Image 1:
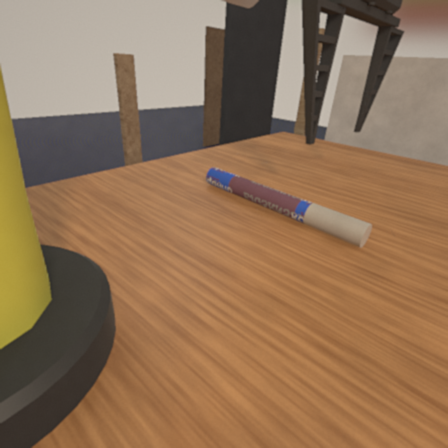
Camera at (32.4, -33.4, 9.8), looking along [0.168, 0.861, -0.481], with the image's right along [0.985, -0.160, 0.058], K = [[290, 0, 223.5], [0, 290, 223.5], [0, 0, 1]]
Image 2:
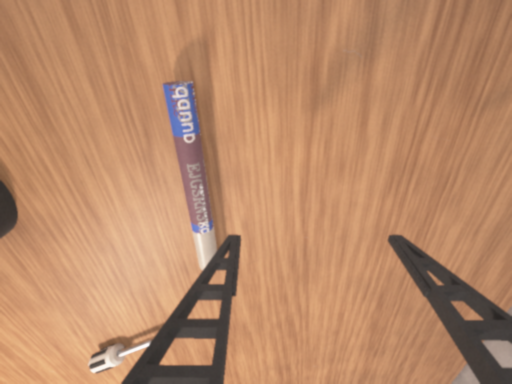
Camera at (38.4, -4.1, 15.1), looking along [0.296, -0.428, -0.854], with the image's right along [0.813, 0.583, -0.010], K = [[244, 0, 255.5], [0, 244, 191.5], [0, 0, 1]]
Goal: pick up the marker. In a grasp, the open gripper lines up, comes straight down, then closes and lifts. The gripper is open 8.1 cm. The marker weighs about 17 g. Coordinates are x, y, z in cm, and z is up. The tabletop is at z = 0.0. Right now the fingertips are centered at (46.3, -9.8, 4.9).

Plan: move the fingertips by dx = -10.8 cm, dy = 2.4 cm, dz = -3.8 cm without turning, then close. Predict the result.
The fingers miss it, and close on air.

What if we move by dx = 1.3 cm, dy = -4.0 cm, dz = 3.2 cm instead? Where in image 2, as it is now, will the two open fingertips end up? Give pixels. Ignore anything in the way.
(215, 336) and (369, 337)

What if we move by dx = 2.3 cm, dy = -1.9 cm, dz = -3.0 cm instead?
(256, 239) and (369, 239)

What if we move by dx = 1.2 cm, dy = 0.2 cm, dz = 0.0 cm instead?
(259, 244) and (403, 244)

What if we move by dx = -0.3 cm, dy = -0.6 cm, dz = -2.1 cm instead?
(234, 219) and (362, 219)

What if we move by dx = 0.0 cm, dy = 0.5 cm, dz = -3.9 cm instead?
(248, 194) and (367, 194)
